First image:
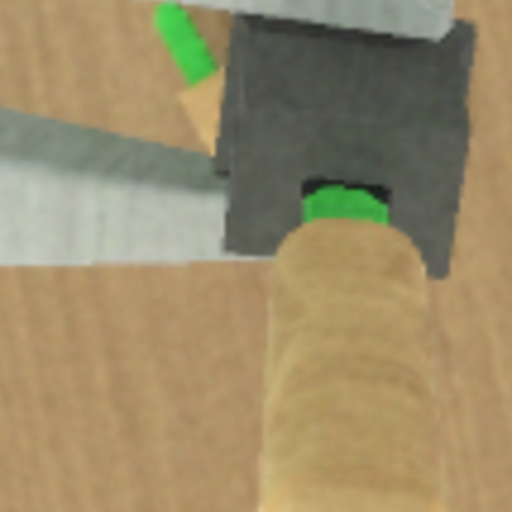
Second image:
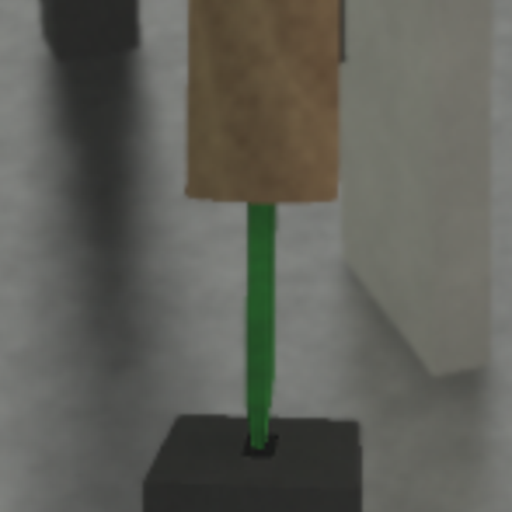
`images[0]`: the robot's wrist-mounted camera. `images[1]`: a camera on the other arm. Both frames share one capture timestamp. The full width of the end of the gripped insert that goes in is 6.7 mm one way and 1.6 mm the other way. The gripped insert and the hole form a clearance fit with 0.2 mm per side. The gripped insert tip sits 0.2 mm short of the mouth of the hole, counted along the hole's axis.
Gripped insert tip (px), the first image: [345, 193]
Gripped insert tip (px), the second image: [259, 442]
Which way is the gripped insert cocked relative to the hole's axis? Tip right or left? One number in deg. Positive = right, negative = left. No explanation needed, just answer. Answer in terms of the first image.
0
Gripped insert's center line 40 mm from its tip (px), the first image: [352, 453]
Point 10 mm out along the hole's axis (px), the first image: [347, 247]
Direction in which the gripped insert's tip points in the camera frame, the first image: [0.00, -0.22, 0.97]
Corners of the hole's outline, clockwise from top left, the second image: [248, 432], [278, 433], [273, 458], [241, 456]
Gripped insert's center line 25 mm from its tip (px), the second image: [264, 61]
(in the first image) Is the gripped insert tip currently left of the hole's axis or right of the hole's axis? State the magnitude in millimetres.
0 mm
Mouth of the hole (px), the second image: [260, 444]
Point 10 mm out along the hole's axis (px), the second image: [262, 290]
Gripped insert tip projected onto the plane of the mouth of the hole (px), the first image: [345, 192]
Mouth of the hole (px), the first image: [346, 193]
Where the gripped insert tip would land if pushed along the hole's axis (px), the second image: [259, 444]
